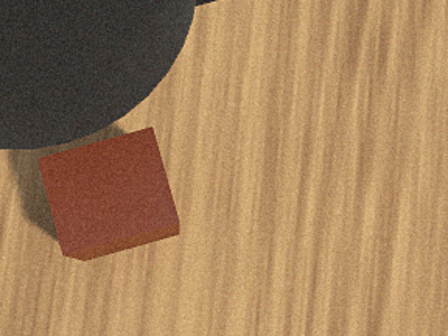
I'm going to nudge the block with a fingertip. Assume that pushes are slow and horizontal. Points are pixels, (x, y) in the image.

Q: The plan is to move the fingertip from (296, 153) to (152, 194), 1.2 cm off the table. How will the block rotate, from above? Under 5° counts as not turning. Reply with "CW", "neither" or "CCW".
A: neither
